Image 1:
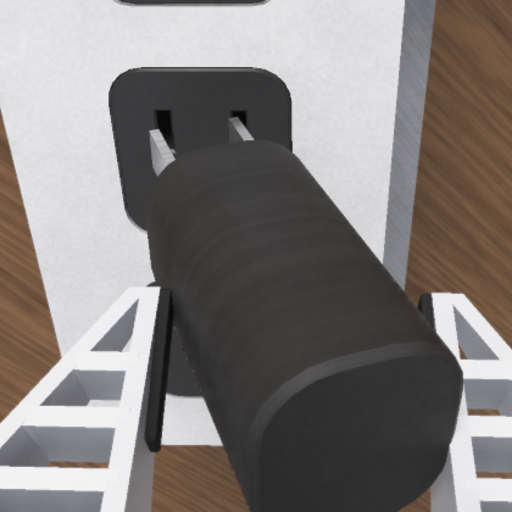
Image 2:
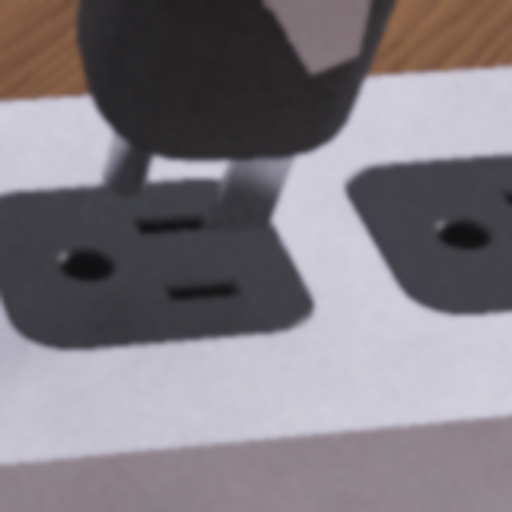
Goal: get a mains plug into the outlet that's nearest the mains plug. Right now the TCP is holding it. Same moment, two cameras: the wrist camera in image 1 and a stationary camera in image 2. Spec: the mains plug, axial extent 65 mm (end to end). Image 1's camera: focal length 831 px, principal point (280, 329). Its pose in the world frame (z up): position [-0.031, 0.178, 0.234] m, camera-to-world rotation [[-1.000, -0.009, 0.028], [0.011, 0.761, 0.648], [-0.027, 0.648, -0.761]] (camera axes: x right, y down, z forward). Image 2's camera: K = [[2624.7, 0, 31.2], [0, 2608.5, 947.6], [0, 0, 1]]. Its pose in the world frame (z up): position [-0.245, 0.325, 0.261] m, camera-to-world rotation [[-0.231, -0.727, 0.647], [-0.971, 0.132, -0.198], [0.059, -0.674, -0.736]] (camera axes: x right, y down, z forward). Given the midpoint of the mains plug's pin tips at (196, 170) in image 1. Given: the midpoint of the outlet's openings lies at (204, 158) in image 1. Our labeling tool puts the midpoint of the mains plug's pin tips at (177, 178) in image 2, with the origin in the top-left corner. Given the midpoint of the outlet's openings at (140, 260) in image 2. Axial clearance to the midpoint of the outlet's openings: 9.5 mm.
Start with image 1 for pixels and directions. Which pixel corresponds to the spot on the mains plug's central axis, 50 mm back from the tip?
(308, 364)

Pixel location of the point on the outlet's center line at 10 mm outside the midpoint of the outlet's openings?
(198, 188)

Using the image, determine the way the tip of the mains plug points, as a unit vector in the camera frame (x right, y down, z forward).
[-0.34, -0.60, 0.73]

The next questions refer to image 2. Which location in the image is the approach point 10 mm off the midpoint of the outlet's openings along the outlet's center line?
(148, 176)

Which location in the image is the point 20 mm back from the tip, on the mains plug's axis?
(219, 47)

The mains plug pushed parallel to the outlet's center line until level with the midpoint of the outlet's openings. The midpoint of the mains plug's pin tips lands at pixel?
(168, 257)

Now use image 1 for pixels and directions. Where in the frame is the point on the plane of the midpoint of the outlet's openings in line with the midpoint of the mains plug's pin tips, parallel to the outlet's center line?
(202, 142)

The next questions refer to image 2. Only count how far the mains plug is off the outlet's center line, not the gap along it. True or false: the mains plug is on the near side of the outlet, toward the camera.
False

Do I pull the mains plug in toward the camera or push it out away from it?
Pull it in toward the camera, 1 mm.

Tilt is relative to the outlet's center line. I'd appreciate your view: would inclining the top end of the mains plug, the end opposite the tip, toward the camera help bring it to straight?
No

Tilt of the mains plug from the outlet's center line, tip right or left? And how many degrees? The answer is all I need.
Left, 7.4 deg

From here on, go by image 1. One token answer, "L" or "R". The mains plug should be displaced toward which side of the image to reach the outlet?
R

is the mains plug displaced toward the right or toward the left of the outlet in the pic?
toward the left
